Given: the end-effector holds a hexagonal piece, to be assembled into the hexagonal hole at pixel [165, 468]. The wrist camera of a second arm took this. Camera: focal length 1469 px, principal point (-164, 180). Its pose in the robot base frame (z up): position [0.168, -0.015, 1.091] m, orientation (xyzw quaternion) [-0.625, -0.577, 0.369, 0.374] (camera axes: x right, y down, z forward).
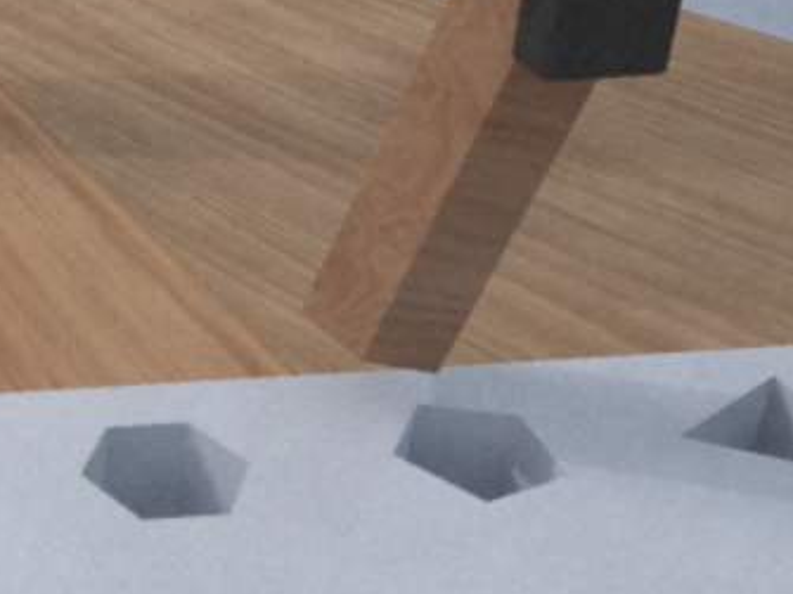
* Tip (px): (374, 324)
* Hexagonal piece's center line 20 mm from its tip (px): (429, 216)
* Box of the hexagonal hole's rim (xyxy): [83, 422, 248, 519]
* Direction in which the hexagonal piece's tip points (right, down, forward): [-0.22, 0.84, 0.49]
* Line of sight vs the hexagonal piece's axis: 62 deg
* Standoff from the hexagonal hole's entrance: 10.3 mm
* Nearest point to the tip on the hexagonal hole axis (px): (170, 409)
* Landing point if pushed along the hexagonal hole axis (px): (365, 380)

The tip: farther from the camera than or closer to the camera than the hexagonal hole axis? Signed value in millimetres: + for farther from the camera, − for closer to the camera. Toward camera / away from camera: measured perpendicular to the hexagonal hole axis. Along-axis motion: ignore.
30.9

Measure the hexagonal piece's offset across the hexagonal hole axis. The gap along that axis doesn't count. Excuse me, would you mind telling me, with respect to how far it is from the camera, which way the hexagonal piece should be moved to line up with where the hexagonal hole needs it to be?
Nearer the camera

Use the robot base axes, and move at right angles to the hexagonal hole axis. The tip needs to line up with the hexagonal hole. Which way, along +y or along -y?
-y

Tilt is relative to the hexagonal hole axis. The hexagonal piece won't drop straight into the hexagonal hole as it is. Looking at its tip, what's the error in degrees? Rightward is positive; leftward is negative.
-15°

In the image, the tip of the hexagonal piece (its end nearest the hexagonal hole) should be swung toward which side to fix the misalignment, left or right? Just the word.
right

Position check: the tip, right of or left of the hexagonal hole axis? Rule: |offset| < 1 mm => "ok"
Right

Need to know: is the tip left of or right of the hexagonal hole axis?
Right

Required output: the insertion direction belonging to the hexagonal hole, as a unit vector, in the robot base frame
[0.00, 0.00, -1.00]

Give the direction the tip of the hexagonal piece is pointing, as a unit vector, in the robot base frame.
[-0.08, -0.25, -0.97]

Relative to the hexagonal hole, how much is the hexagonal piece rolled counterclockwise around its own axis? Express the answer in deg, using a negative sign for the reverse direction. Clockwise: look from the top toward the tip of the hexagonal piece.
-1

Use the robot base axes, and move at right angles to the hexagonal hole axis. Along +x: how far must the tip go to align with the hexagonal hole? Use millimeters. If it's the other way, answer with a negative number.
18.5
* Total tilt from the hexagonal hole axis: 15 deg
